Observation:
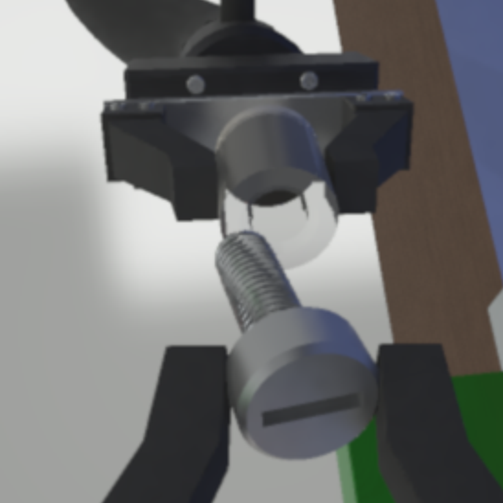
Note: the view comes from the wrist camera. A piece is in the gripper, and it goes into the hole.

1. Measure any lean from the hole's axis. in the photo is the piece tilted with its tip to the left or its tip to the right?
left
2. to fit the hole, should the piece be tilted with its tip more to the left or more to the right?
right
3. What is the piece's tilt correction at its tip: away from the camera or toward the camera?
The tip needs 3° toward the camera.
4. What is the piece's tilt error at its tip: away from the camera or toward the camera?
The tip is off by 3° away from the camera.
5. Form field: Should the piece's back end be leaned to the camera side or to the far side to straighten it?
The back end should be leaned 3° to the far side.
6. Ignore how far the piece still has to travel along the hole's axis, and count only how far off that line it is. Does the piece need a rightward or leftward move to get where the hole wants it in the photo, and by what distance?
Rightward, 8.6 mm
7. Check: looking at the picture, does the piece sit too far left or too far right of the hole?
Too far left
